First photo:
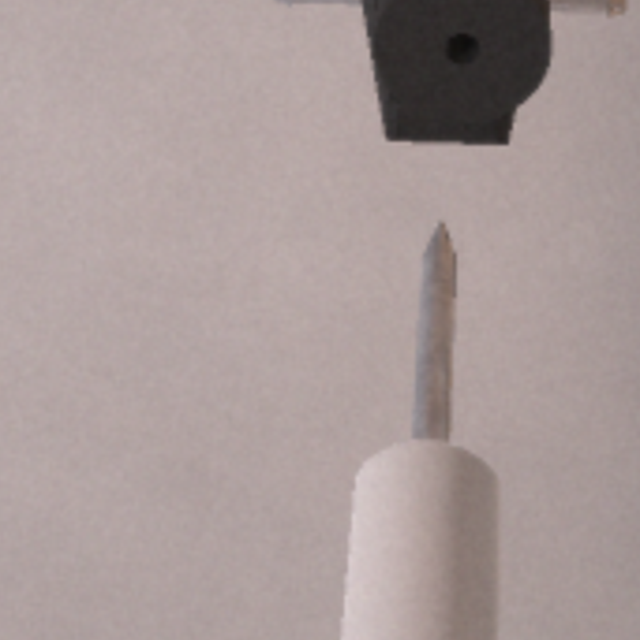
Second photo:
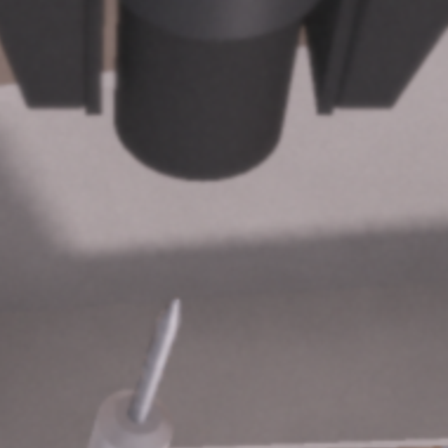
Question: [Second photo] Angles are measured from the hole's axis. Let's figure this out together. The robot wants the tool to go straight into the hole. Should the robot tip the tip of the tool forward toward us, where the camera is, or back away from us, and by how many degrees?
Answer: Forward toward us, 2 degrees.
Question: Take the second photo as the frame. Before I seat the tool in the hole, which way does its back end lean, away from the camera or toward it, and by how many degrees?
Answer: Toward the camera, by 2 degrees.
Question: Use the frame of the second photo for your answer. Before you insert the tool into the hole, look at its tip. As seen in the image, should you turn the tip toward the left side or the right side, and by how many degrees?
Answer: The left side, 8 degrees
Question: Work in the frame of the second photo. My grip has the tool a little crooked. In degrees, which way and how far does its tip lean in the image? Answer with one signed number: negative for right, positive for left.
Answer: -8°
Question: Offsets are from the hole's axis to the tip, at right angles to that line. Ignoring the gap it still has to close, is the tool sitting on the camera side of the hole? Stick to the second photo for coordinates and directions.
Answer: Yes
